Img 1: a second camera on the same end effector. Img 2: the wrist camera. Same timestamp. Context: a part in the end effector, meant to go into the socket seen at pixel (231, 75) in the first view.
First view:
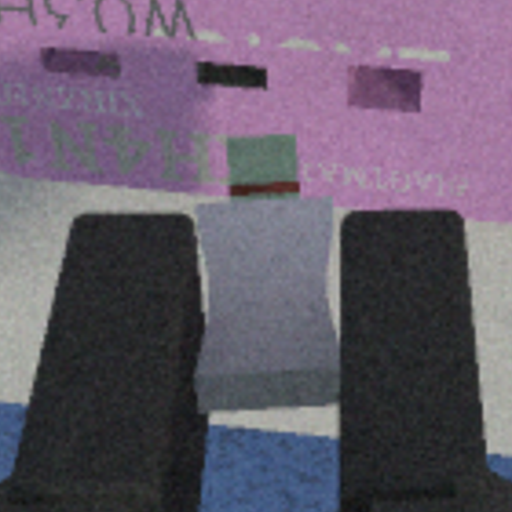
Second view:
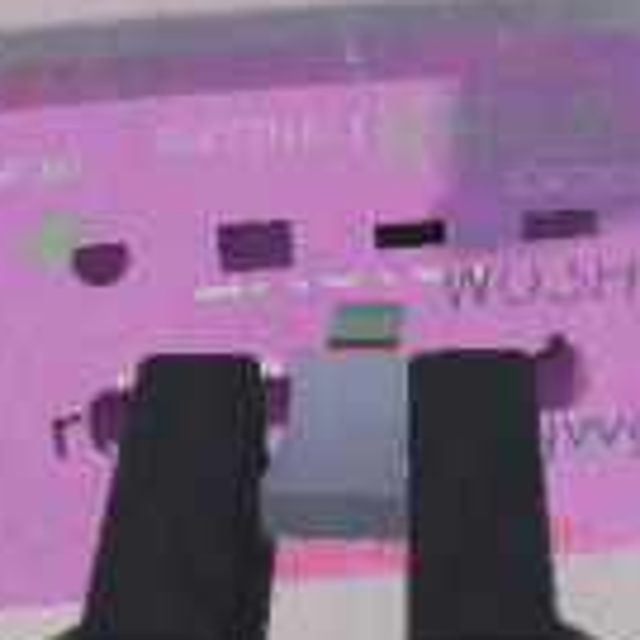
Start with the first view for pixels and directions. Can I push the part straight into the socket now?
Not yet. Tilt the part's tail end 11.3 deg left and 5.5 deg to the far side, pivoting on its leading end. Shift the part 5 mm left and 3 mm to the far side. Then slide it straight in.
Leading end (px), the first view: [262, 143]
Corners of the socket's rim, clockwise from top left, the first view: [196, 62], [265, 68], [266, 88], [198, 82]
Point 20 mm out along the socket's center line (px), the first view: [186, 205]
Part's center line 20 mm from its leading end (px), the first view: [268, 285]
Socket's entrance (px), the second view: [410, 234]
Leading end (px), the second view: [370, 309]
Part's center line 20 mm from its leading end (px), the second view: [348, 427]
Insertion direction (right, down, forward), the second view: [-0.18, -0.53, 0.83]
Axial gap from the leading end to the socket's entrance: 12 mm
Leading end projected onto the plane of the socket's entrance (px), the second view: [355, 254]
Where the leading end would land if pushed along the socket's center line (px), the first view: [285, 66]
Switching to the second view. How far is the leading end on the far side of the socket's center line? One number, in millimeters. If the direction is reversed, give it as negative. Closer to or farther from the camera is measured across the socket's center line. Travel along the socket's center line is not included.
0
